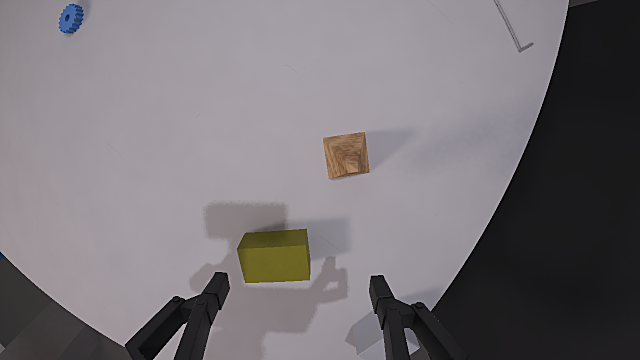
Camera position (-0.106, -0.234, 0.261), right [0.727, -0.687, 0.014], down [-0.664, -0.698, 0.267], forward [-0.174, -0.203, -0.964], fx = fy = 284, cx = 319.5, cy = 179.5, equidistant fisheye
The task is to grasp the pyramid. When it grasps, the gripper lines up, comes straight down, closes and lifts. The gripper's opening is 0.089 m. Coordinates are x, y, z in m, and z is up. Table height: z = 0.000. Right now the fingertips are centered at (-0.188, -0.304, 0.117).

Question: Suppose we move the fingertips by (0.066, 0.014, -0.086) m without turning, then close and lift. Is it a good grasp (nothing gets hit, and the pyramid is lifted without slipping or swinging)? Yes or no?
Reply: Yes

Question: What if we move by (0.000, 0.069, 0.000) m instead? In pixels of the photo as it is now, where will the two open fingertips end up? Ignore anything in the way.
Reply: (149, 206) and (290, 211)

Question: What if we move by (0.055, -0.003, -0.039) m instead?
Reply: (296, 208) and (420, 208)

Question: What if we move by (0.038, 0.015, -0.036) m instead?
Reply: (260, 207) and (388, 208)

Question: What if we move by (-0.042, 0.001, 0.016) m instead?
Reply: (186, 323) and (319, 334)
